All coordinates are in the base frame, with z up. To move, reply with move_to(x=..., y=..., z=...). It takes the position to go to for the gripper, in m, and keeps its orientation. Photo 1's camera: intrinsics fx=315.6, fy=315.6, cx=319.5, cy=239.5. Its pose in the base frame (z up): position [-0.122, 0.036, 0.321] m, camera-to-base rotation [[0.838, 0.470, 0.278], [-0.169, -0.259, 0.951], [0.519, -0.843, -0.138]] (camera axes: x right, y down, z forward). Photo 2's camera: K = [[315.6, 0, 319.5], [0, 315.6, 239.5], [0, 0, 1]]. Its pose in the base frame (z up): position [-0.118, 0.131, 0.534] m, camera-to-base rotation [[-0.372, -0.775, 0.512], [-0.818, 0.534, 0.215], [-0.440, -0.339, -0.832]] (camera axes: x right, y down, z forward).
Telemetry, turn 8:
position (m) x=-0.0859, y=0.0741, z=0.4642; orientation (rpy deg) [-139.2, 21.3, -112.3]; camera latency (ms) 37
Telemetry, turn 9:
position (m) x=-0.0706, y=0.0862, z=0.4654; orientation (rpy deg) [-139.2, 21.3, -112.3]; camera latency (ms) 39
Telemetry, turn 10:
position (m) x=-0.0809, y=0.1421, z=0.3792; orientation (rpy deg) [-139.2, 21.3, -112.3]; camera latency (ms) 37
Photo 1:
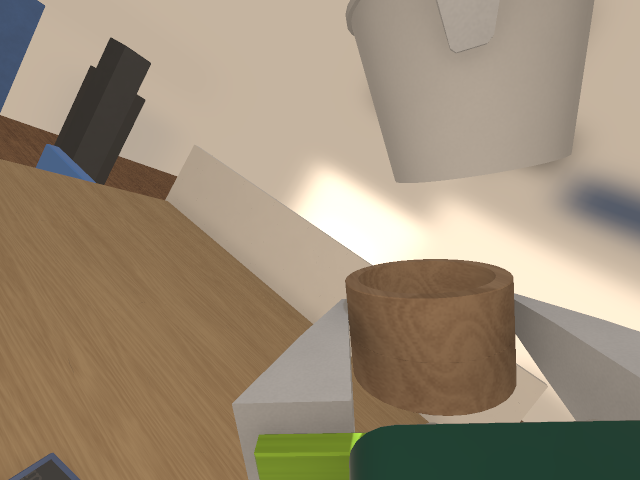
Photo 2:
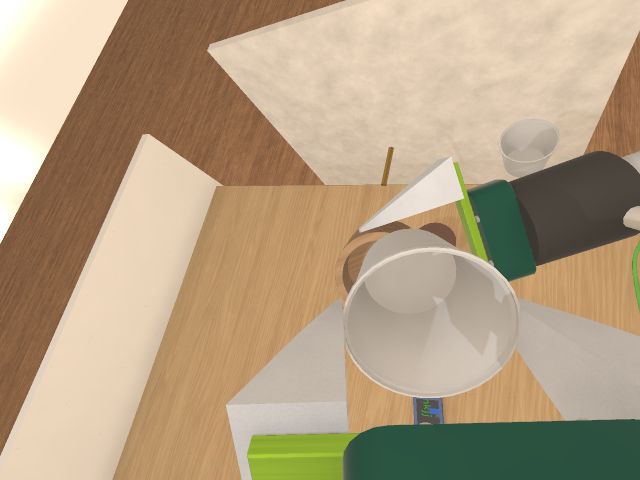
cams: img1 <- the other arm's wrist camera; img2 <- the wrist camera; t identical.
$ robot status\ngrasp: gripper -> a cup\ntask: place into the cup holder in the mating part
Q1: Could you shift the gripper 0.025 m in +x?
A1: move_to(x=-0.0559, y=0.1421, z=0.3792)
